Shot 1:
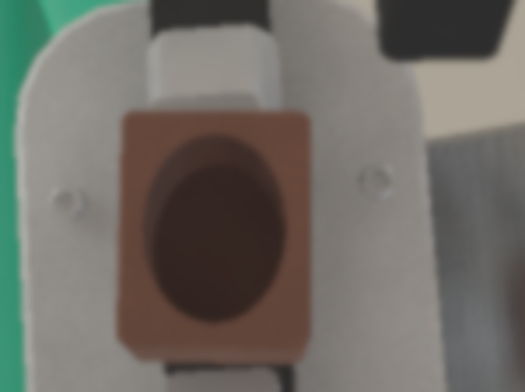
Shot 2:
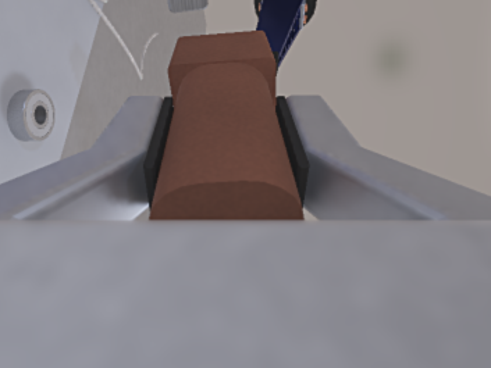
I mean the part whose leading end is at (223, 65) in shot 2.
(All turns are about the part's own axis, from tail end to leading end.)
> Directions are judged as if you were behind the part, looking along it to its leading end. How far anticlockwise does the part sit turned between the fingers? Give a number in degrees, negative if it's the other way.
+4
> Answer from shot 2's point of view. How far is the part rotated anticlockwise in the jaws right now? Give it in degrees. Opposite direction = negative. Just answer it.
+4
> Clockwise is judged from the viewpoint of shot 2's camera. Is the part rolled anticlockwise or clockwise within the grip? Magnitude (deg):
Anticlockwise, 4°
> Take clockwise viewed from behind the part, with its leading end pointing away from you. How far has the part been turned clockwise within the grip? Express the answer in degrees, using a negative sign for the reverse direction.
-4
